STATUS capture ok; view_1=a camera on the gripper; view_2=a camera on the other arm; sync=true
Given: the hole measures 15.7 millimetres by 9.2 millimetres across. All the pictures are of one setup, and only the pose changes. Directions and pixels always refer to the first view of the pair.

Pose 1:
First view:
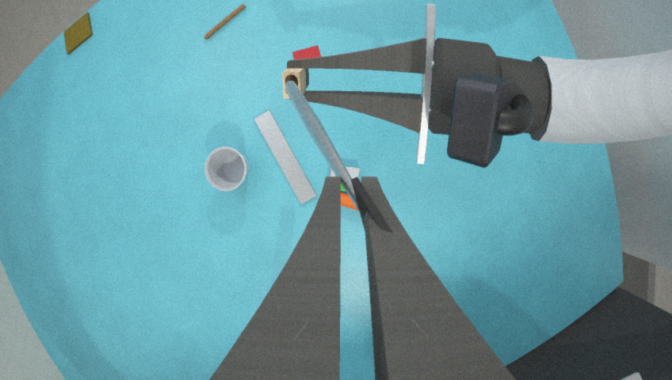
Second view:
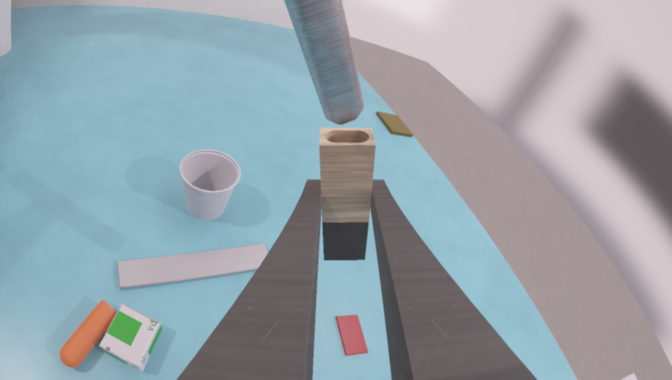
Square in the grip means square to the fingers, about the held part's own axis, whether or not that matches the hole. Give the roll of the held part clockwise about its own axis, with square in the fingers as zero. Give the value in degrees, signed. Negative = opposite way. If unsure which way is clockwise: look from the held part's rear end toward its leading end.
-13.0
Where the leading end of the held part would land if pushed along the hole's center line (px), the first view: (292, 85)
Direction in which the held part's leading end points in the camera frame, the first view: [-0.33, -0.62, 0.71]
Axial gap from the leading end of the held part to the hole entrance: 0.74 cm

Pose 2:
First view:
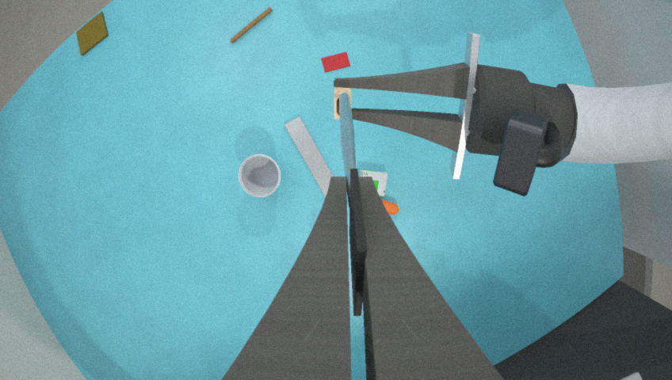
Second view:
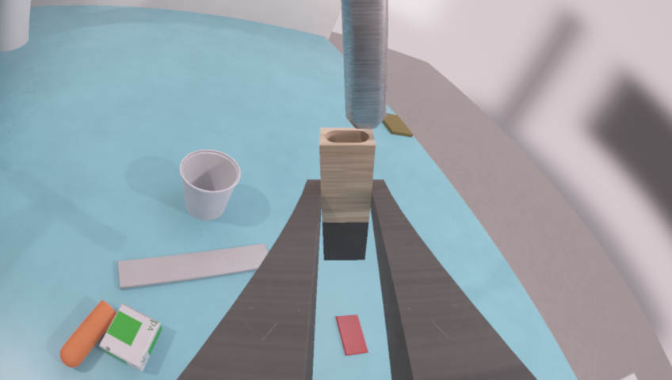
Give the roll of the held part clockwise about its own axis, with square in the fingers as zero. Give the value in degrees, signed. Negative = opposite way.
0.0
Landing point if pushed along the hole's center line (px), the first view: (344, 98)
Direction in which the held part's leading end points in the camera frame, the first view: [-0.01, -0.56, 0.83]
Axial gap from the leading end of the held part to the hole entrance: 0.46 cm

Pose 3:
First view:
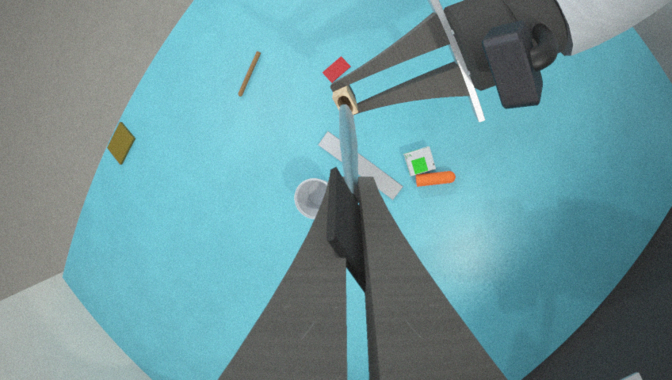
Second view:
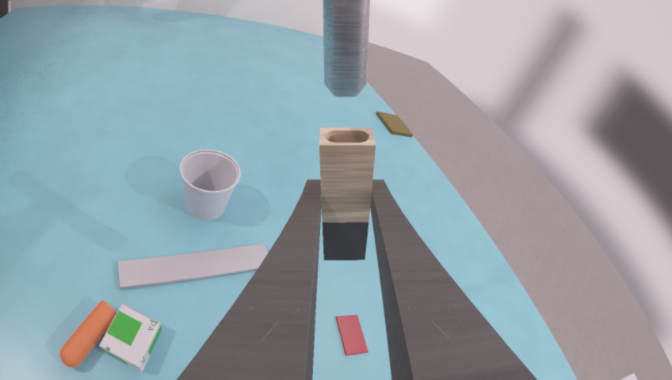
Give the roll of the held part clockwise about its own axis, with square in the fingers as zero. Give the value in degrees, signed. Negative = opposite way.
-27.5
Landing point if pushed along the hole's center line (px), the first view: (346, 106)
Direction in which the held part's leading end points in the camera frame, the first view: [0.01, -0.49, 0.87]
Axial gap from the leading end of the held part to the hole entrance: 1.59 cm

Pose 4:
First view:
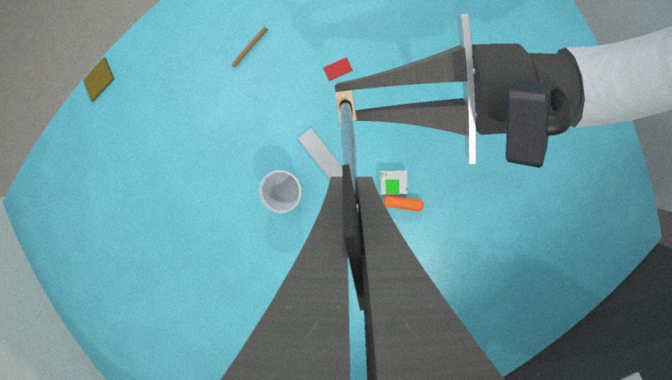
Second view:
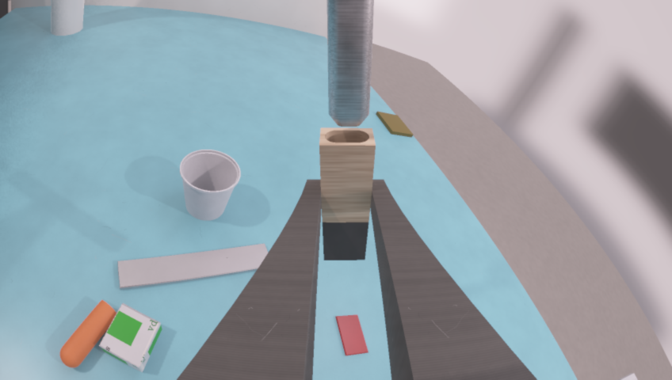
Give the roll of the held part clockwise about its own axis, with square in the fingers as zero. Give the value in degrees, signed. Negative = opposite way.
-10.1
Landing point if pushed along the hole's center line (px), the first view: (346, 109)
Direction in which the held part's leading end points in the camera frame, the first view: [0.01, -0.50, 0.87]
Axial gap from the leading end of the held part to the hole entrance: 0.50 cm
